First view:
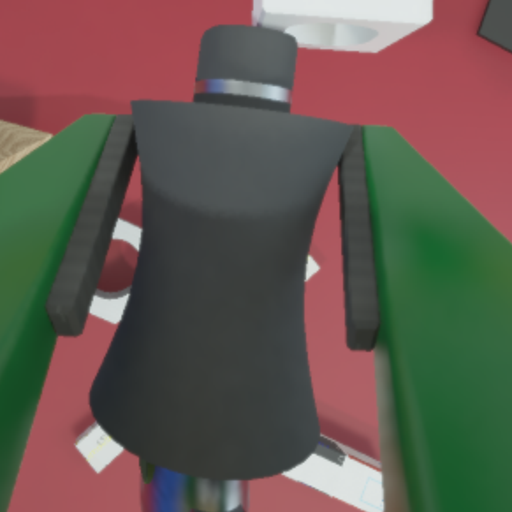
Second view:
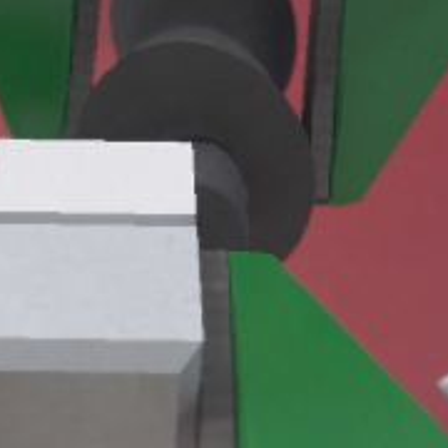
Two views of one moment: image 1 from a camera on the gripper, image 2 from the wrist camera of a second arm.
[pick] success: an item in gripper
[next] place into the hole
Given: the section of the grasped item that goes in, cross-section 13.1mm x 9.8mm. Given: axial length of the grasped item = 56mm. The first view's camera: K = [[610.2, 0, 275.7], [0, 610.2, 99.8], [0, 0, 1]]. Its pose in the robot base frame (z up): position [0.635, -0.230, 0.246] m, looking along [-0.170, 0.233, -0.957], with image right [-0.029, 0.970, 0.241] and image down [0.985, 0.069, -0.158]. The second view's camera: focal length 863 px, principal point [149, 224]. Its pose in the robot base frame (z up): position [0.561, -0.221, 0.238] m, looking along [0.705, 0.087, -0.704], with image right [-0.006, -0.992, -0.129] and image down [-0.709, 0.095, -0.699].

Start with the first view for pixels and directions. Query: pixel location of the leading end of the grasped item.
[249, 36]
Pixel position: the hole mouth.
[329, 35]
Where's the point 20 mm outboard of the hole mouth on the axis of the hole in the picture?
[320, 218]
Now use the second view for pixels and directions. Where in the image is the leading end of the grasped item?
[192, 237]
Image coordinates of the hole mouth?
[96, 228]
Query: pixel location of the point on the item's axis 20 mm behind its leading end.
[199, 119]
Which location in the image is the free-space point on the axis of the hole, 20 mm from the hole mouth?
[106, 110]
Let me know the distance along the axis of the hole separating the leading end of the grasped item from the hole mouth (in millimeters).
0
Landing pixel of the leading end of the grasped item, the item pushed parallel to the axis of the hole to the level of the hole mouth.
[192, 241]
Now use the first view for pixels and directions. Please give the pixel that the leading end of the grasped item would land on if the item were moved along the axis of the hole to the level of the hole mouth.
[249, 32]
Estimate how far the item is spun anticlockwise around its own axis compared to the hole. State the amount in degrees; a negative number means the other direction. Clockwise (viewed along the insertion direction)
-15
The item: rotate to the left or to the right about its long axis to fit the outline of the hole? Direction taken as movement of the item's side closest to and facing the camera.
left
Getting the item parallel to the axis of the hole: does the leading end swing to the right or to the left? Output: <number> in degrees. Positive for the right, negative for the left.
-4
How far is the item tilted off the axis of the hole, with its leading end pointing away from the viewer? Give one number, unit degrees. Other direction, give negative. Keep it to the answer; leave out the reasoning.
1
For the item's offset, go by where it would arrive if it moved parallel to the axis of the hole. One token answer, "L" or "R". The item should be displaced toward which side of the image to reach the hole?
R
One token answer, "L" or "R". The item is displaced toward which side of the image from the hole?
L
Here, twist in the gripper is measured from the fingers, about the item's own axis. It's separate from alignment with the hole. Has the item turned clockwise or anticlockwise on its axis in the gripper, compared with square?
clockwise
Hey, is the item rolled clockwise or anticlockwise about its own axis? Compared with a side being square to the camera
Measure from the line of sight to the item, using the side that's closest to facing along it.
clockwise
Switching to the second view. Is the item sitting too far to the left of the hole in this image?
No
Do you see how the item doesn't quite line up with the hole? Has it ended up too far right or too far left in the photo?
It's ended up too far right.
